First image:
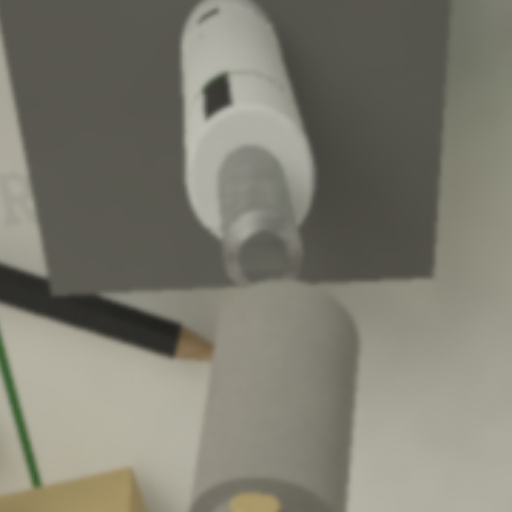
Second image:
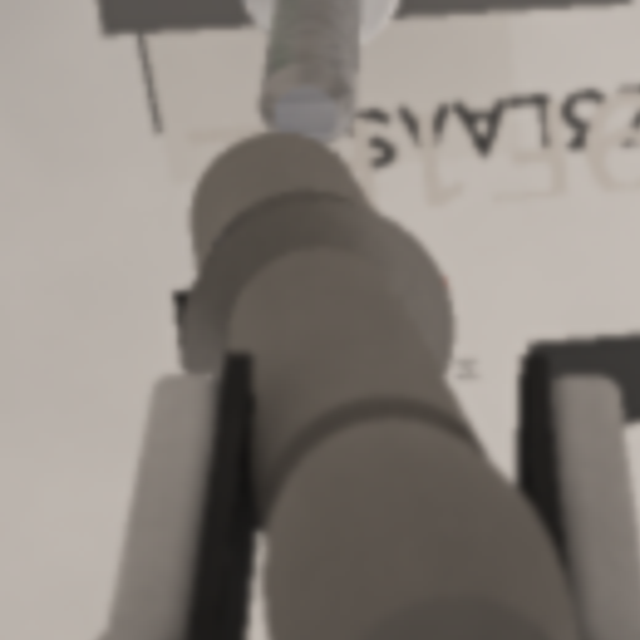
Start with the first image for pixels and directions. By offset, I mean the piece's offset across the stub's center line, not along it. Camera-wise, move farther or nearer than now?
Nearer

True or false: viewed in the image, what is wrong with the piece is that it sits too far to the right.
True

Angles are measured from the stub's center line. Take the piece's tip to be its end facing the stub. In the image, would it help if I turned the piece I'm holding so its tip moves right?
No

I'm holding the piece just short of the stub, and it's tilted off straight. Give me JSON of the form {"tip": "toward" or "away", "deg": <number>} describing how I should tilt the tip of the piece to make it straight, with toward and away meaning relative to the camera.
{"tip": "away", "deg": 18}

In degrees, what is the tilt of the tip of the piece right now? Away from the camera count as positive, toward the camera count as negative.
-18°
